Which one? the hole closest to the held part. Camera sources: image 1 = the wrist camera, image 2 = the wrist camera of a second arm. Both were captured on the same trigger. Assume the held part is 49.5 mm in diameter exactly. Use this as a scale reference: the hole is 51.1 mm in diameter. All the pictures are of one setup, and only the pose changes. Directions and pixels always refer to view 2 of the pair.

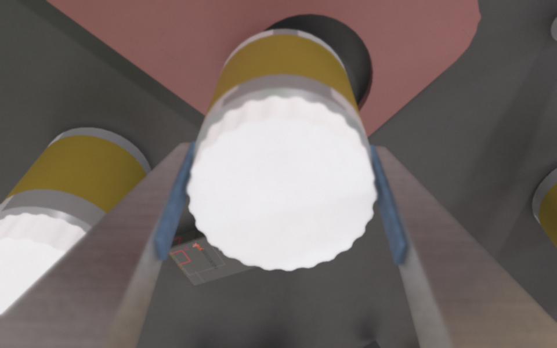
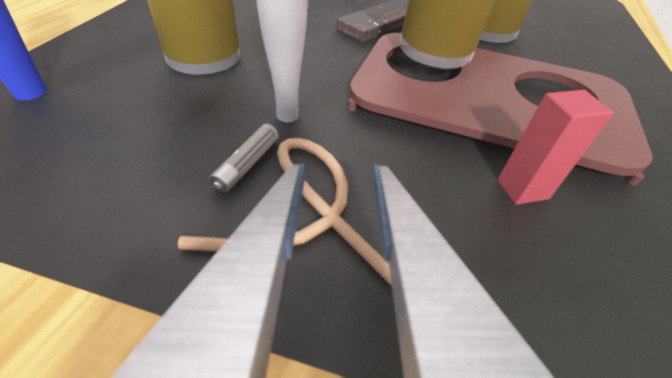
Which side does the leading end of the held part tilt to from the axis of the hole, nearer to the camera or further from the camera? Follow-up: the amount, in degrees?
1.7 degrees further
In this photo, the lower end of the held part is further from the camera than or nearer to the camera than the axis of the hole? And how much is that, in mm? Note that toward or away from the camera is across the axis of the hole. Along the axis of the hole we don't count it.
7.7 mm further

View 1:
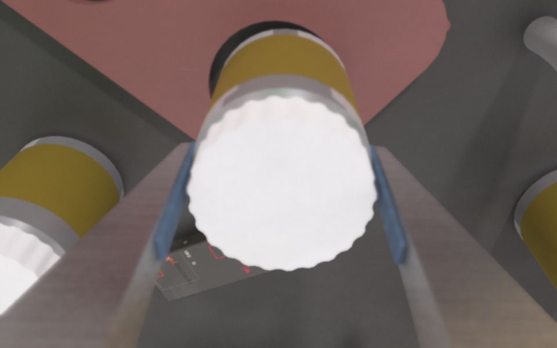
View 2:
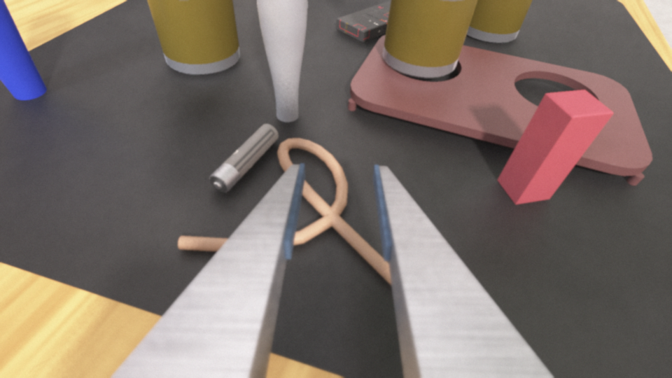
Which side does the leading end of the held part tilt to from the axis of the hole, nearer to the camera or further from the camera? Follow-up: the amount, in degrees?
0.0 degrees

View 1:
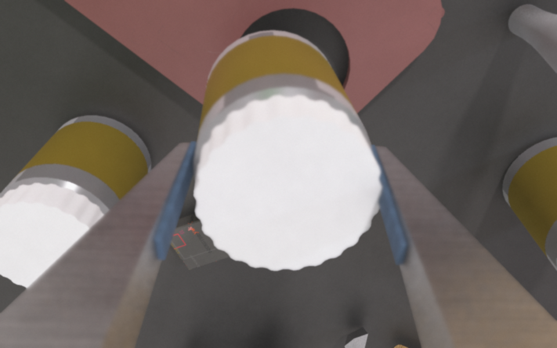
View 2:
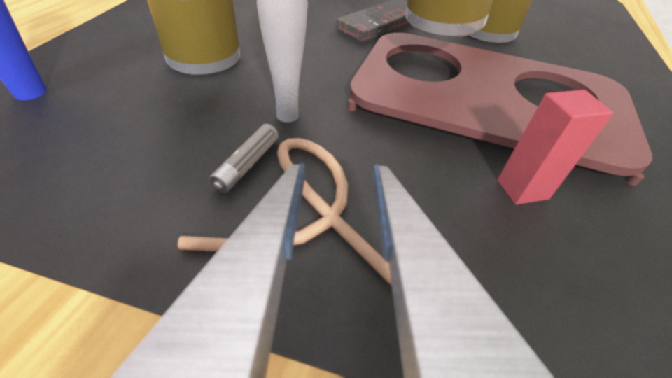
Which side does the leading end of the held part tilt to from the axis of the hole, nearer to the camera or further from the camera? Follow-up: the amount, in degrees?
3.2 degrees further
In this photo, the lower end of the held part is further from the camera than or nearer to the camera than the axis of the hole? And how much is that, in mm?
5.5 mm further

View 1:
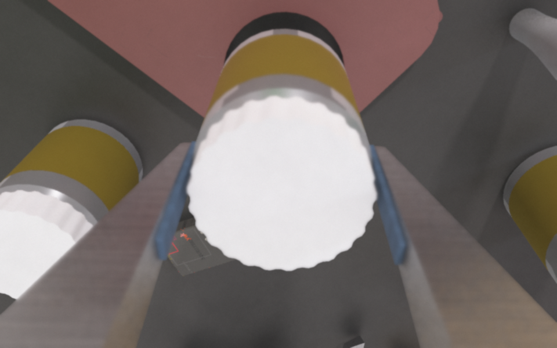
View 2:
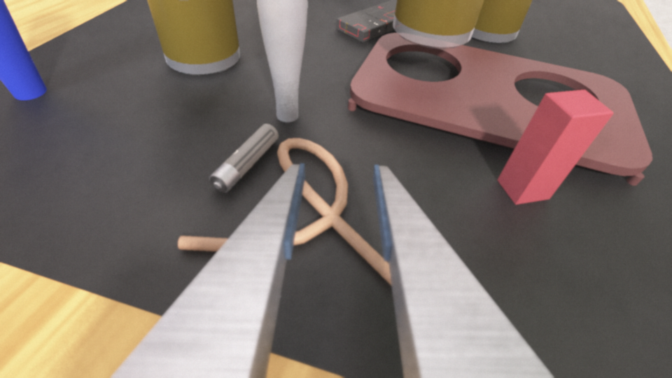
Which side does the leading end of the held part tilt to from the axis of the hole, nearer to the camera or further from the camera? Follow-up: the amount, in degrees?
0.0 degrees
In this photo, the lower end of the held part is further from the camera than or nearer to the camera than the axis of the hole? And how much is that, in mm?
0.0 mm

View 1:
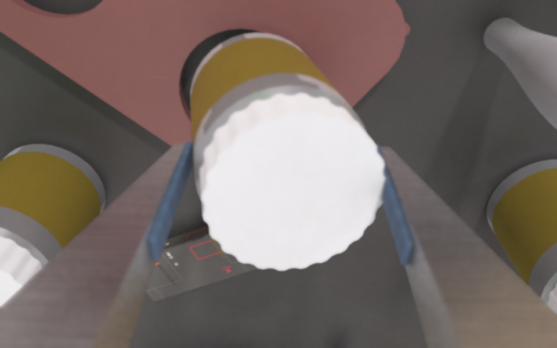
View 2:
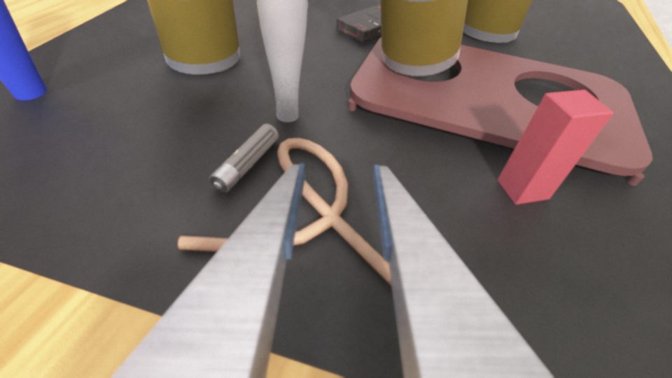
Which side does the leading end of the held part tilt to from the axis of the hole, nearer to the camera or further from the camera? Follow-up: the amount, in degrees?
8.2 degrees further
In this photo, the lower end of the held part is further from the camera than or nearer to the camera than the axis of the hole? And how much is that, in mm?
3.9 mm nearer

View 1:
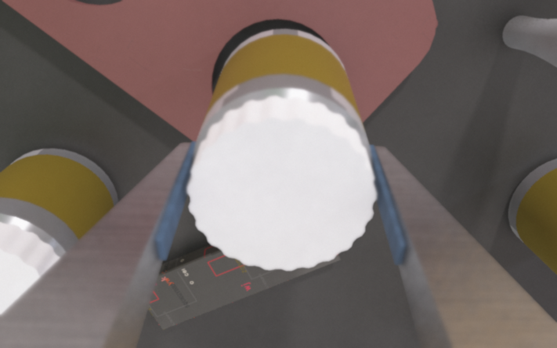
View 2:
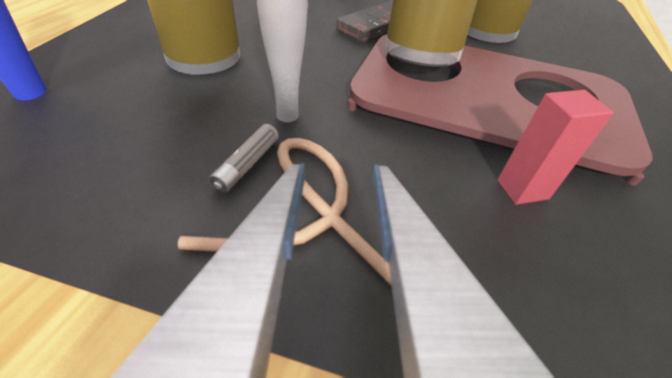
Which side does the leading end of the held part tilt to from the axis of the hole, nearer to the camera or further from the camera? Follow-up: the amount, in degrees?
9.8 degrees nearer
